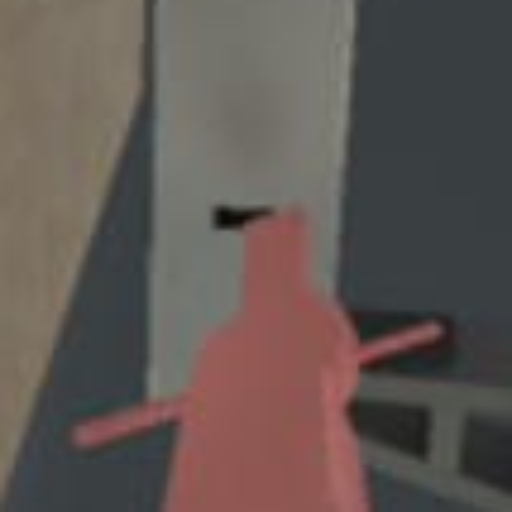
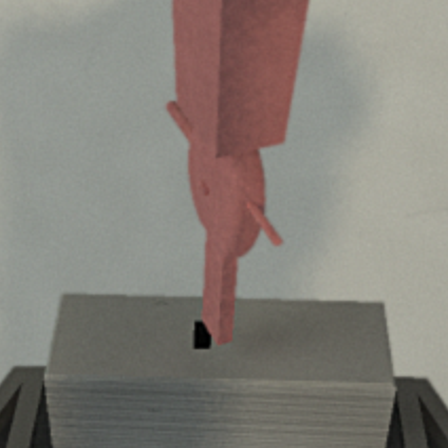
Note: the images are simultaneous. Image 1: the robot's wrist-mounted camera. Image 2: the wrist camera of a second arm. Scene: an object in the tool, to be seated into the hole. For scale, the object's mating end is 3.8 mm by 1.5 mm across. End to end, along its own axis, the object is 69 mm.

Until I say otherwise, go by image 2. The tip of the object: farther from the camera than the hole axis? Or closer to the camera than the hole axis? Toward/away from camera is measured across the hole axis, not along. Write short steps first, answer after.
Image 2: tip at (216,331), hole at (202,334)
Image 1: tip at (277,223), hole at (243,219)
Let g be the gap along the axis, d the offset away from image 2's camera, and s the offset to the right in image 2
s ≈ 1.4 mm
In image 2 it looks 0.4 mm out along the axis: 0.72 g + 0.7 d - 0.01 s = 0.4
In image 1 it looks 2.2 mm across the axis (right is positive): -1.0 d - 0.06 s = 2.2
Solving: g = 2.8 mm, d = -2.3 mm
So: closer

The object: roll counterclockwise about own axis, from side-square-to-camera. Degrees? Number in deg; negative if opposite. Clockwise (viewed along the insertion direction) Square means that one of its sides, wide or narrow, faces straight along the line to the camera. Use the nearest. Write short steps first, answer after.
Across its tip, its midline runs from (209,333) to (223,329)
Square to the camera, that would run from (209,330) to (224,331)
So it's rolled about 26° counterclockwise
So: 26

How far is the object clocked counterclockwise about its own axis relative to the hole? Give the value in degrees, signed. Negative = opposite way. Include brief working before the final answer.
Across its tip, its midline runs from (209,333) to (223,329)
Matched to the hole, that would run from (209,330) to (224,331)
So it's rolled about 25° counterclockwise
So: 25

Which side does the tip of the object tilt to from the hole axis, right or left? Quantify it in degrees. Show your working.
Tip at (216,331)
30 mm back along its center line: (233,52)
If it were straight, that would be at (223,47)
The difference has a component of 10.0 px right
At about 13.22 px/mm, that's 10.0 / 13.22 = 0.8 mm
Its back end leans asin(0.8 / 30) = 2° that way, so its tip points left
So: left, 2°

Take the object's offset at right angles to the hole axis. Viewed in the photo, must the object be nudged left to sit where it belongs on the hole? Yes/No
Yes
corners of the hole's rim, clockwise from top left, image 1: (212,205), (275,209), (273,232), (211,229)
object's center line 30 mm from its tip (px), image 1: (269,495)
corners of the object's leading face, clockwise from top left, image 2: (201,320), (215,316), (231,342), (217,346)
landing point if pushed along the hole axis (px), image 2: (216,351)
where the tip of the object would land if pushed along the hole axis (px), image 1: (278,201)

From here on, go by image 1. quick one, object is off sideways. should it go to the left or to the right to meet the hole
to the left
